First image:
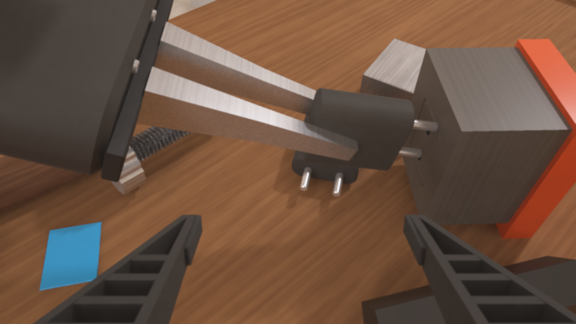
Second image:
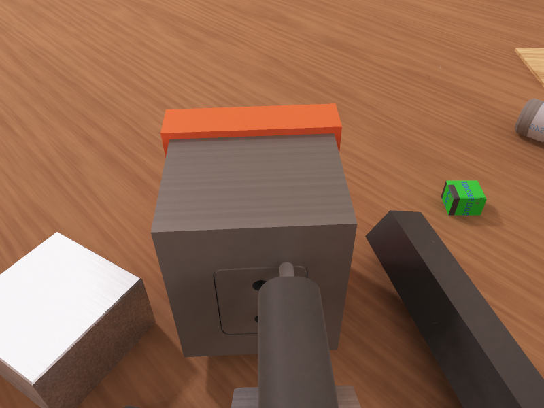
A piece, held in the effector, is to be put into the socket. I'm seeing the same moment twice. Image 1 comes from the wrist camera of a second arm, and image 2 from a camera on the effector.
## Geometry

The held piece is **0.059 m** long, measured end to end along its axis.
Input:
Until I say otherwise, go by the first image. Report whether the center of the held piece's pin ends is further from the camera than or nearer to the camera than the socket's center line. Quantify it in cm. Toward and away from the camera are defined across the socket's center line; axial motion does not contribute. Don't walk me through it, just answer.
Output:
Nearer, 1.26 cm

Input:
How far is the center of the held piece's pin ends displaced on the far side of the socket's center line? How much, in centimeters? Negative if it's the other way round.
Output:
-1.26

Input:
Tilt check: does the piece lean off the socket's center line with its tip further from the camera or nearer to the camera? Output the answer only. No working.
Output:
Further

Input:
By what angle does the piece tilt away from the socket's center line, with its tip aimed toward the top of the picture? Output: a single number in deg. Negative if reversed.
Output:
-8

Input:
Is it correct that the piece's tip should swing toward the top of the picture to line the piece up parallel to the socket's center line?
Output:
Yes

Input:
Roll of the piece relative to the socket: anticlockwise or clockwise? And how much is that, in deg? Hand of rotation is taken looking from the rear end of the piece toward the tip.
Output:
Clockwise, 1°

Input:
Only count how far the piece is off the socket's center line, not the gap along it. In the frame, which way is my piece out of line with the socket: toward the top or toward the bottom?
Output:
top
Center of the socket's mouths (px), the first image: [423, 142]
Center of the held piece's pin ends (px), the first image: [428, 140]
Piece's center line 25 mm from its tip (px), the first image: [379, 134]
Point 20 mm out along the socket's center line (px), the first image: [385, 143]
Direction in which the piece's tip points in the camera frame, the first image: [0.98, 0.11, 0.14]
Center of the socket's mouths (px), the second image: [261, 302]
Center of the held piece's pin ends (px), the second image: [285, 289]
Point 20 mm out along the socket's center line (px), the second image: [263, 356]
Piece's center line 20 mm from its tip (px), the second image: [289, 336]
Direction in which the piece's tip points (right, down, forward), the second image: [-0.02, -0.54, 0.84]
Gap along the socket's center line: 0.20 cm
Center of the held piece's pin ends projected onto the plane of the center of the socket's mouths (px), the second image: [285, 283]
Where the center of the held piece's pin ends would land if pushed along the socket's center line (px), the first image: [432, 140]
